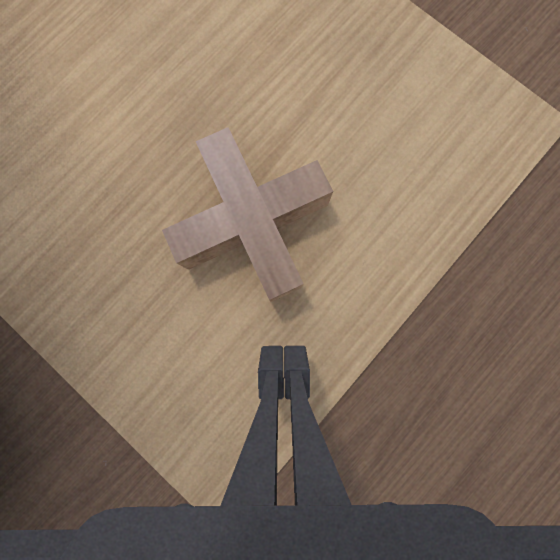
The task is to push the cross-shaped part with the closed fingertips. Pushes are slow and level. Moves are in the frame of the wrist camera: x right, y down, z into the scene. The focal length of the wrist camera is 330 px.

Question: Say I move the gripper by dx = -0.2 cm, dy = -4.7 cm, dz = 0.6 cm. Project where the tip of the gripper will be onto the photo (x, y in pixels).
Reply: (278, 252)

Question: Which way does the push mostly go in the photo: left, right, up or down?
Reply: up

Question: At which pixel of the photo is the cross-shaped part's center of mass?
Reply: (250, 217)

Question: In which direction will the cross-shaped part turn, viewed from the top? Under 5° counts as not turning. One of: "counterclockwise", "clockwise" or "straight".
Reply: counterclockwise

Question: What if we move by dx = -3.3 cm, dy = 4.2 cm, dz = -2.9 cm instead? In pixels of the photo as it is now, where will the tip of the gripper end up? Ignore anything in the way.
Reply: (190, 499)
